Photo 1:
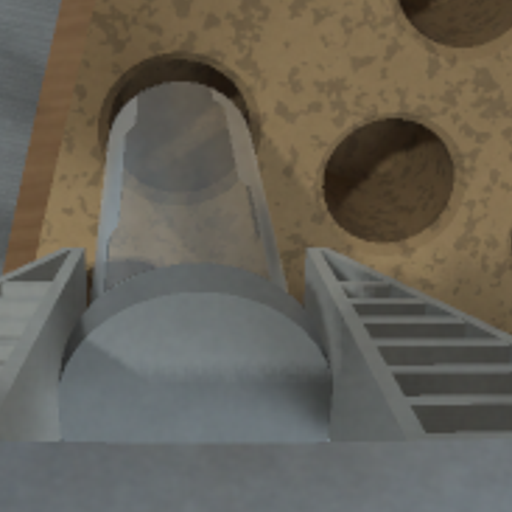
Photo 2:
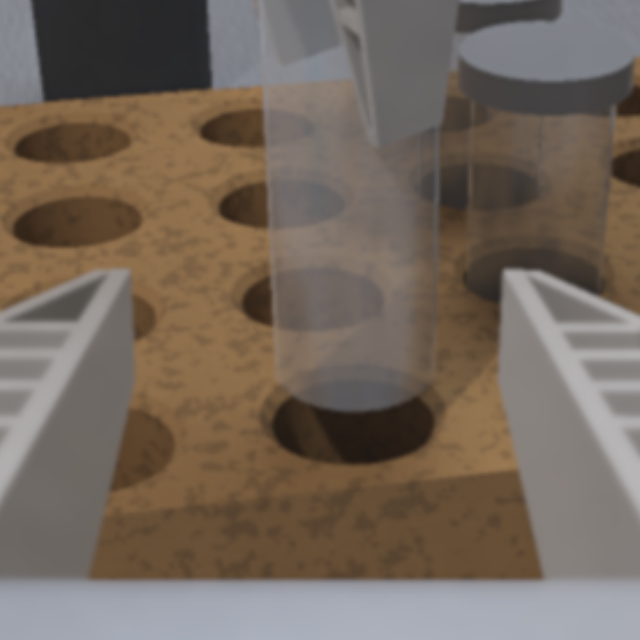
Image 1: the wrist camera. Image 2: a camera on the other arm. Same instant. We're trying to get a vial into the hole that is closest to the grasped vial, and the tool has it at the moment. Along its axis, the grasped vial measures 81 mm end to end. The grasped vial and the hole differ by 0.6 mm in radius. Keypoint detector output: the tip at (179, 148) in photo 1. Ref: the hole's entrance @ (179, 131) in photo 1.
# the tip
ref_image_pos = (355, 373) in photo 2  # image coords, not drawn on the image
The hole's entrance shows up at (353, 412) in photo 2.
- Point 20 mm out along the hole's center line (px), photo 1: (181, 171)
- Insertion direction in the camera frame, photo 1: [-0.04, -0.52, 0.85]
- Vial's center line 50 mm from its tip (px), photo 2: (351, 87)
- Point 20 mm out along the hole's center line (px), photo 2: (351, 308)
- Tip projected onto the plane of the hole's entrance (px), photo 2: (356, 411)
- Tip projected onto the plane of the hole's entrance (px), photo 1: (179, 133)
